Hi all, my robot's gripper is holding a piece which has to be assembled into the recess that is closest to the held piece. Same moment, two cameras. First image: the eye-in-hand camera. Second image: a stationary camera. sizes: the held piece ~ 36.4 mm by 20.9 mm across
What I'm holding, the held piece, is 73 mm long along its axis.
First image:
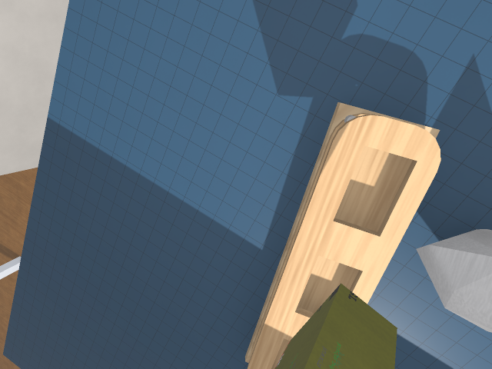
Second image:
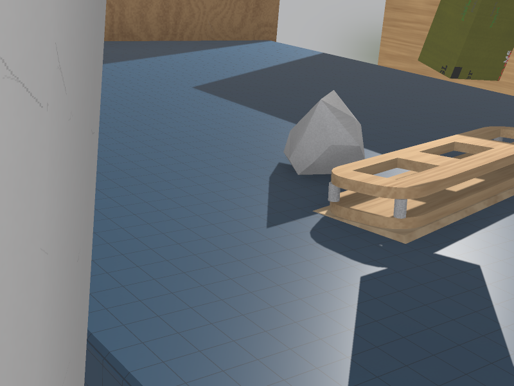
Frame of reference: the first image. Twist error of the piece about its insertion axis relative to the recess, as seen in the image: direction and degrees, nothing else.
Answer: clockwise 12°
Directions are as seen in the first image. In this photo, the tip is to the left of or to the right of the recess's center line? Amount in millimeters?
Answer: Right, 3 mm
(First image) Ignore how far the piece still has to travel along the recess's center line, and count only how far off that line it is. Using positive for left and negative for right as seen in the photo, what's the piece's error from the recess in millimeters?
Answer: -3 mm
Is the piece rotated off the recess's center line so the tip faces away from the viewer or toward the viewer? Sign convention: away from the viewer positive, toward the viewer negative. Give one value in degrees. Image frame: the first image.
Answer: 7
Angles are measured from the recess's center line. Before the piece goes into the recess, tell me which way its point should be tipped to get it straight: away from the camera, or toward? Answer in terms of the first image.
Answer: Toward
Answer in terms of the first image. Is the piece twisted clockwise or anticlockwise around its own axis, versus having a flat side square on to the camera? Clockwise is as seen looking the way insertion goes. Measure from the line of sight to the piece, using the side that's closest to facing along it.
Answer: Clockwise
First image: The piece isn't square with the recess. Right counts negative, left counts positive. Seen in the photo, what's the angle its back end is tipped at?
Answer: 17°
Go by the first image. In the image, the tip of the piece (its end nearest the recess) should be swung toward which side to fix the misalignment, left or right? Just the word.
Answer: left
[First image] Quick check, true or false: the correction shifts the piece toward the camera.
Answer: False
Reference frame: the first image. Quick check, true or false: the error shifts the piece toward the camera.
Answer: True
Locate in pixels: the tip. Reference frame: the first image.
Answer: [337, 334]
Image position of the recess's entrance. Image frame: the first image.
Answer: [327, 292]
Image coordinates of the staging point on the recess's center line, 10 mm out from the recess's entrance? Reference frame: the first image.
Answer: [328, 306]
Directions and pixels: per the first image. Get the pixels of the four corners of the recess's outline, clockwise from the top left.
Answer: [318, 255], [362, 271], [334, 327], [294, 312]
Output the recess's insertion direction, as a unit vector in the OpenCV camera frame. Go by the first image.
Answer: [0.23, -0.28, 0.93]
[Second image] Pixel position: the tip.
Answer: [458, 70]
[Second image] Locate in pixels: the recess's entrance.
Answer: [457, 149]
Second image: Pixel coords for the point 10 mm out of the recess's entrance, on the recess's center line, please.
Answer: [459, 130]
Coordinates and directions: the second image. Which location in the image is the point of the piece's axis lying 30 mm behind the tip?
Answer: [484, 9]
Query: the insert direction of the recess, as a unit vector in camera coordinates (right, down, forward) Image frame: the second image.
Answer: [-0.03, 0.97, 0.26]
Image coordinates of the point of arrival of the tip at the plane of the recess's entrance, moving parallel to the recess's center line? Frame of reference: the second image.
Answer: [450, 154]
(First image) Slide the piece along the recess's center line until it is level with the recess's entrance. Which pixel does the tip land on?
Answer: [330, 270]
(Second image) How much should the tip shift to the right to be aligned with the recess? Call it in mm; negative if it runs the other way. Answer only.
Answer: 3
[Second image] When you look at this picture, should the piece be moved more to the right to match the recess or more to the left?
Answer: right
